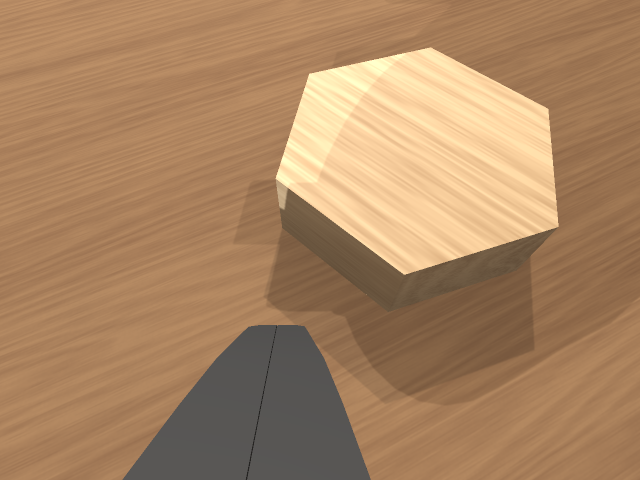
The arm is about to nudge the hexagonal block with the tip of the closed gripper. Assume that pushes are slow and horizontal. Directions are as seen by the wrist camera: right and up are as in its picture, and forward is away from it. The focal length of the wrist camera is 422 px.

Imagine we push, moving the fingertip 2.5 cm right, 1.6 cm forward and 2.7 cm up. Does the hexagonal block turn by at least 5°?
No.
